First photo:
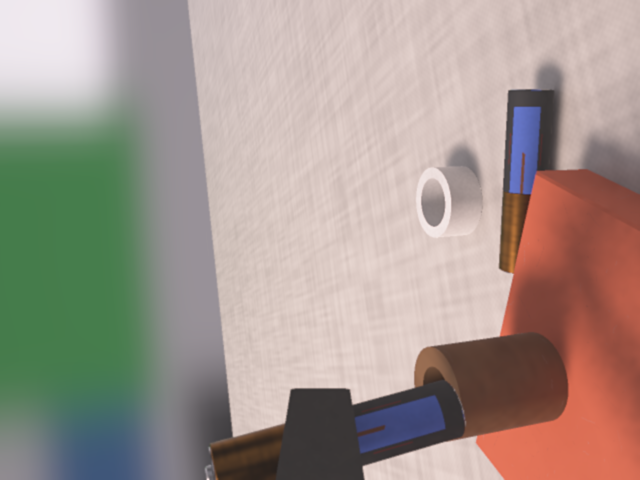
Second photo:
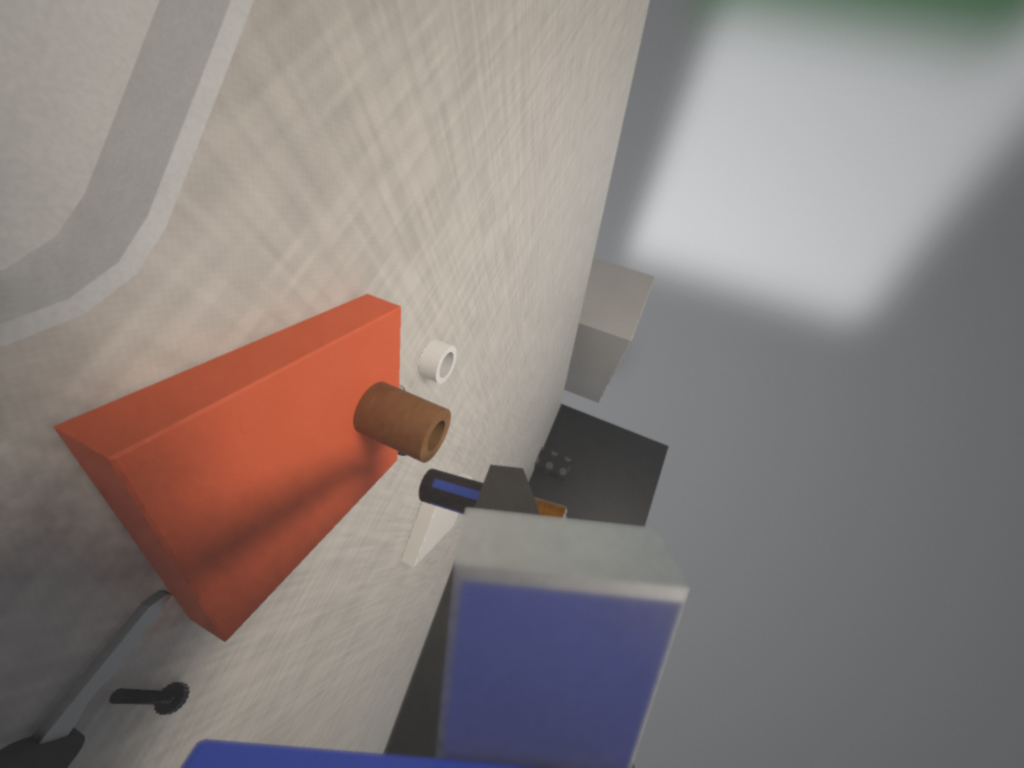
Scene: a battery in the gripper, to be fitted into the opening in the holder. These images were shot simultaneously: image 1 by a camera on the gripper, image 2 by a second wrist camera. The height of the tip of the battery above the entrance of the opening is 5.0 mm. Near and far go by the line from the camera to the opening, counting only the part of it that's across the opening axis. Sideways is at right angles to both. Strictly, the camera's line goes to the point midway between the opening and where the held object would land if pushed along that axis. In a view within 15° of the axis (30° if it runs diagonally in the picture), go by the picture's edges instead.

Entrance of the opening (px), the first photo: [436, 393]
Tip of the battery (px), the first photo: [453, 407]
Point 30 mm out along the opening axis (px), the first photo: [298, 417]
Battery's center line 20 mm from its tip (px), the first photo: [349, 437]
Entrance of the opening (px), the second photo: [436, 435]
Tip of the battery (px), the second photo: [426, 484]
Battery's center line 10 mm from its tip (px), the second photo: [455, 493]
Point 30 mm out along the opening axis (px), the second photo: [518, 472]
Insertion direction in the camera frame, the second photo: [-0.91, -0.36, 0.20]
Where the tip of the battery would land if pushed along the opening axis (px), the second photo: [412, 478]
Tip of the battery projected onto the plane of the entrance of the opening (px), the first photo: [476, 403]
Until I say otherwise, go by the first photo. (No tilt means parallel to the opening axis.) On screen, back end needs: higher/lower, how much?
Higher, 5.2°
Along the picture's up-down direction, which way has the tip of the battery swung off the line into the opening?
Upward
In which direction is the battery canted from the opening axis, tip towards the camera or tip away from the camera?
Towards
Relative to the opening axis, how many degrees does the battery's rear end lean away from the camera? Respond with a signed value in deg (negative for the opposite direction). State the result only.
8.7
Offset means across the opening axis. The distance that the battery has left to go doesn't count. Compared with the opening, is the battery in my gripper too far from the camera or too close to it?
It's too close to the camera.
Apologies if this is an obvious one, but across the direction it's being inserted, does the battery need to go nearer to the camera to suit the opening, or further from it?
further
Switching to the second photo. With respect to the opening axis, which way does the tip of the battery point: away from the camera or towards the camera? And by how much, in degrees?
5.9° away
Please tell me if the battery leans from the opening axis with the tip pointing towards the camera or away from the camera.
Away
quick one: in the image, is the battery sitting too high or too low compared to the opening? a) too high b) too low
b
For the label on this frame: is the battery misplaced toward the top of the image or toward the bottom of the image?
Bottom
